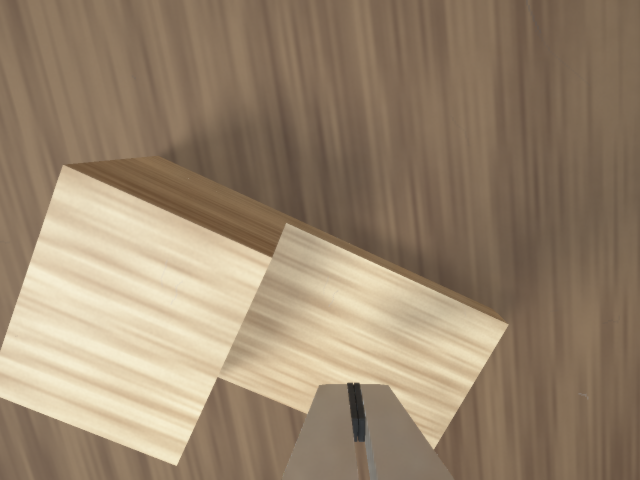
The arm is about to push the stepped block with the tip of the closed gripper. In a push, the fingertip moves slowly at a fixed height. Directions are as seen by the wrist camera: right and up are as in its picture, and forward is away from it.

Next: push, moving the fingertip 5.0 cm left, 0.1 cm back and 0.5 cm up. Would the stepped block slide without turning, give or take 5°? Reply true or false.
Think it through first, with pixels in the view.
The push goes from (353, 392) to (174, 373).
In the view, it goes mostly left.
The center of mass is at (229, 305). Projected to the push's height, it's at (216, 330).
The push's line passes below the center of mass.
Pushing left, below the center of mass, turns it clockwise.
Answer: false
